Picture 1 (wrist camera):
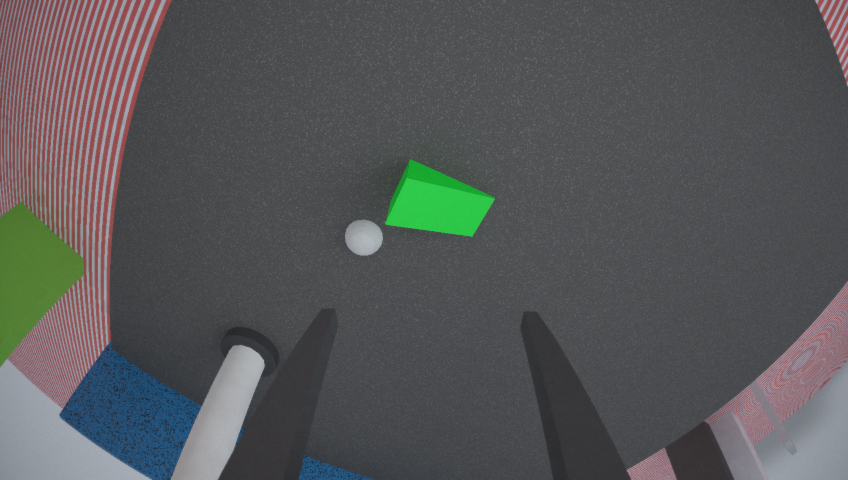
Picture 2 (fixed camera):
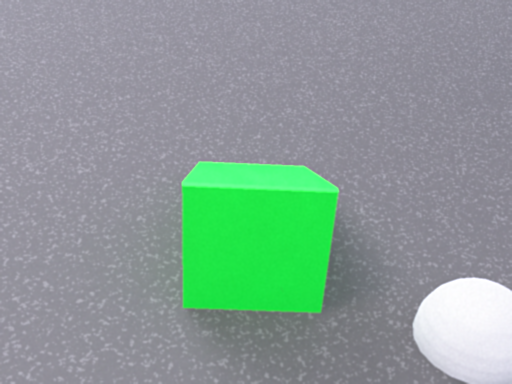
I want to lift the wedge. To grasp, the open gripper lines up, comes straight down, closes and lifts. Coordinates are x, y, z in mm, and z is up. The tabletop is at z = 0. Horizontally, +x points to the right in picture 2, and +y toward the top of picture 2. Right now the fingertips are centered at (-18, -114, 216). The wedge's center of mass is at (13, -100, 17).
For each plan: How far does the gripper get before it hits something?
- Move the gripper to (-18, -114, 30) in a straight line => All the way
